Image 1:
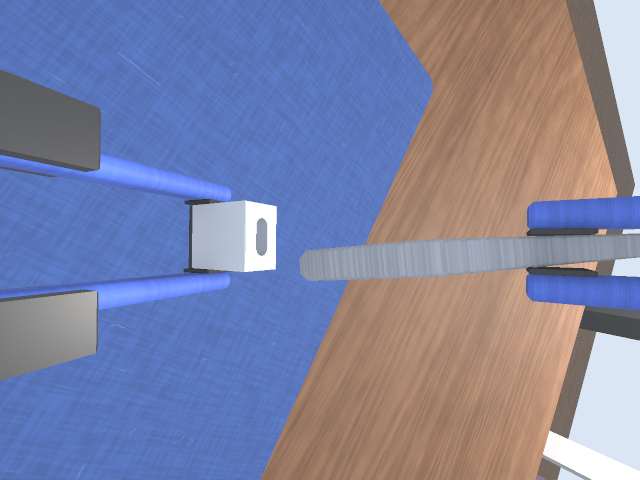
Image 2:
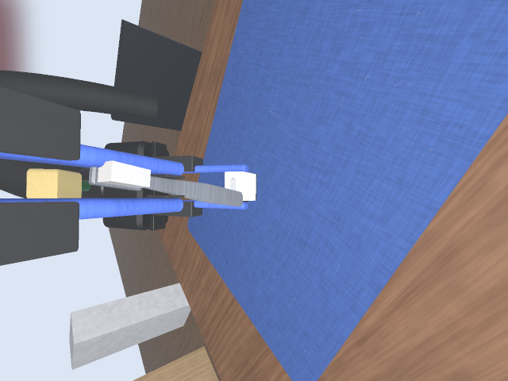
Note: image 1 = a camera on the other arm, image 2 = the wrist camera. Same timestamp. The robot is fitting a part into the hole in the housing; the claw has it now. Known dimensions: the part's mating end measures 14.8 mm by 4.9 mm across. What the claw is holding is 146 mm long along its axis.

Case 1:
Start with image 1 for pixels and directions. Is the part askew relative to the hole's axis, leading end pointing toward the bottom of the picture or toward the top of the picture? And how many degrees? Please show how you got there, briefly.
Leading end at [301, 266]
50 mm back along its center line: [403, 259]
If it were straight, that would be at [404, 271]
The difference has a component of 11.8 px toward the top of the picture
At about 2.49 px/mm, that's 11.8 / 2.49 = 4.7 mm
Its tail end leans asin(4.7 / 50) = 5° that way, so its leading end points toward the bottom of the picture
Answer: Down, 5°
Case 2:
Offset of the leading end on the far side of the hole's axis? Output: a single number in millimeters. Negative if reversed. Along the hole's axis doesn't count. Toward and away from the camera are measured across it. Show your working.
Image 1: leading end at [301, 266], hole at [261, 237]
Image 2: leading end at [241, 199], hole at [232, 186]
Let g be the gap along the axis, d the offset away from image 1's camera, and s the offset downward in image 1
s ≈ 13.3 mm
In image 1 it looks 18.8 mm out along the axis: 0.74 g + 0.67 d - 0.04 s = 18.8
In image 2 it looks -9.6 mm out along the axis: 0.5 g - 0.87 d - 0.04 s = -9.6
Solving: g = 11.0 mm, d = 16.7 mm
Answer: 16.7
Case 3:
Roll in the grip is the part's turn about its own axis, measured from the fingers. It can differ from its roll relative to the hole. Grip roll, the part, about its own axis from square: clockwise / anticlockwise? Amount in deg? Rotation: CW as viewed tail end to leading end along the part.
Anticlockwise, 3°
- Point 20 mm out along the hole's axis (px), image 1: [297, 236]
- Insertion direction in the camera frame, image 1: [-0.85, -0.01, 0.52]
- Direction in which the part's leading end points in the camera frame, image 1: [-0.85, 0.08, 0.52]
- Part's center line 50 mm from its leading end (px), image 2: [212, 194]
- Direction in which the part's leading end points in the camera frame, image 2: [0.42, 0.10, 0.90]
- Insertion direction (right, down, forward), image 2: [0.42, 0.01, 0.91]
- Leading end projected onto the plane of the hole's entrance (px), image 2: [246, 199]
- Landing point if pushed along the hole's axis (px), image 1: [283, 265]
